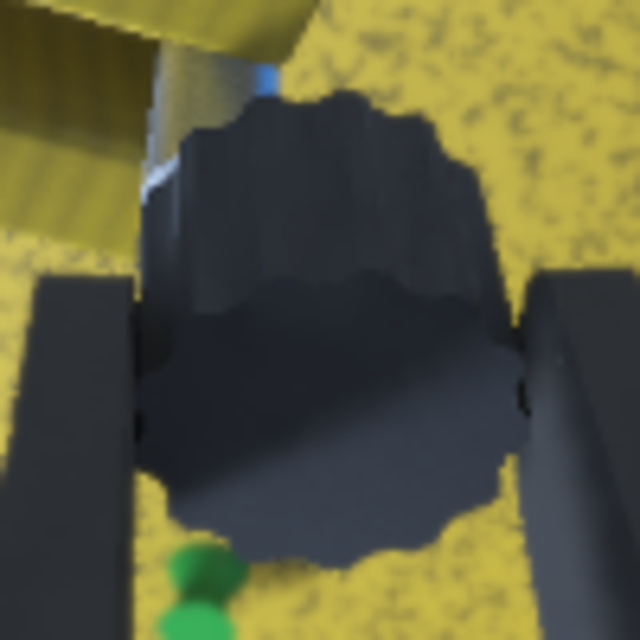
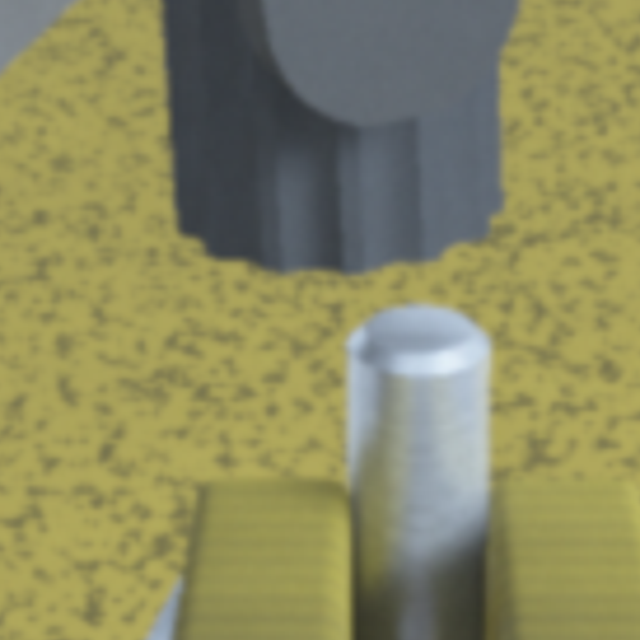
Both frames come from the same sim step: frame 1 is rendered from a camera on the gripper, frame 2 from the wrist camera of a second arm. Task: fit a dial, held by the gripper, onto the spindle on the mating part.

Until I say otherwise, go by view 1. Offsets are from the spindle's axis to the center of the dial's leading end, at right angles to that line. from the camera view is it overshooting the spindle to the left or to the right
to the right
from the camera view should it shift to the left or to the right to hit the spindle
to the left
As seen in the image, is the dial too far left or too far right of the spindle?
Too far right
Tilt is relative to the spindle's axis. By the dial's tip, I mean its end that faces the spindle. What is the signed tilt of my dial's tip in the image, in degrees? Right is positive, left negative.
-2.6°
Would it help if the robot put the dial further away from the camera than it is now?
Yes
